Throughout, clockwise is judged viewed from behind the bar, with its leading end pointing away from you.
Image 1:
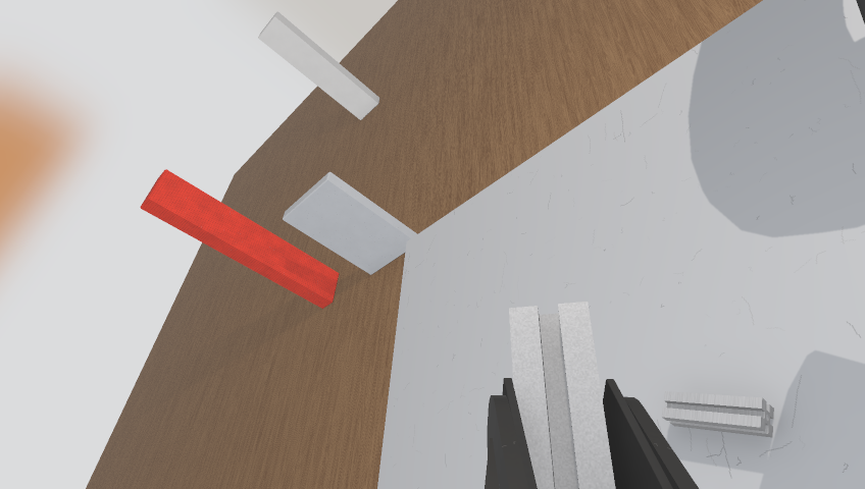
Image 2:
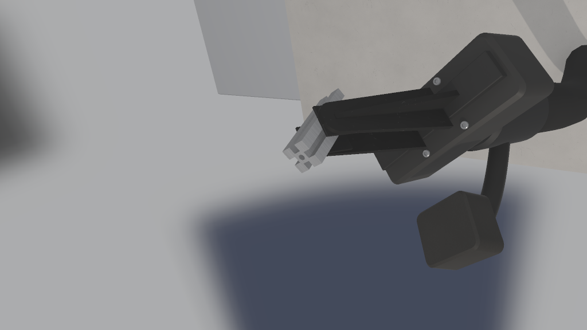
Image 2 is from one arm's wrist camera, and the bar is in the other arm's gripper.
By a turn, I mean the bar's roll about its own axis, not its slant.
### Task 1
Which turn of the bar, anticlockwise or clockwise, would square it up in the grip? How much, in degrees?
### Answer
Clockwise, 14°
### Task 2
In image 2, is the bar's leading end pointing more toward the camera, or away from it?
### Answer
Toward
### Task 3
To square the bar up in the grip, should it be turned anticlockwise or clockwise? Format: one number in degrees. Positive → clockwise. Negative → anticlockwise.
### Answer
14
